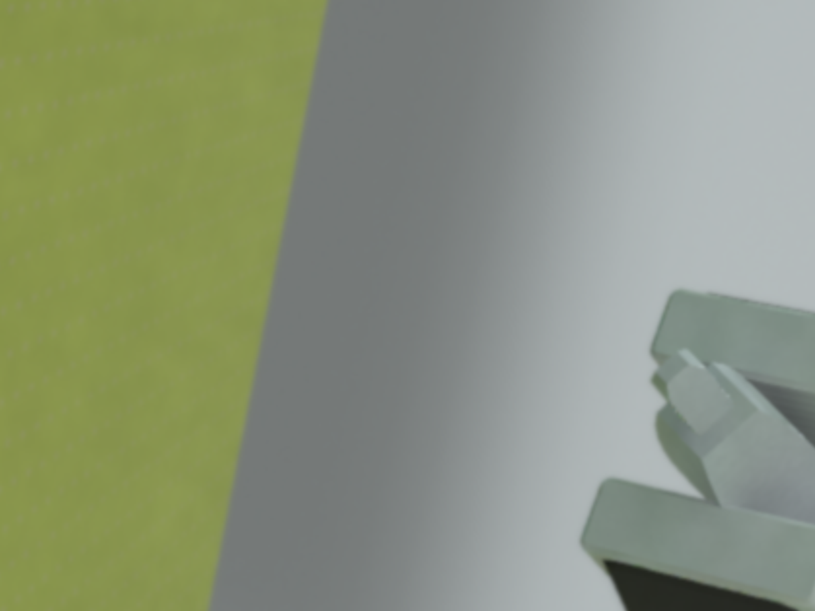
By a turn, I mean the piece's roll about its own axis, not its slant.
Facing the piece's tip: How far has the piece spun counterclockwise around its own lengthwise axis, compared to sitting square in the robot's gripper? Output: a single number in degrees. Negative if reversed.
-31.4

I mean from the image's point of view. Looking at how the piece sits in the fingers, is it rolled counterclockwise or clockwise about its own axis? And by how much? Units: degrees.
Clockwise, 31.4°

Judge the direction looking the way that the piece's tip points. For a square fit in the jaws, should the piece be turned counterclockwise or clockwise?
Clockwise
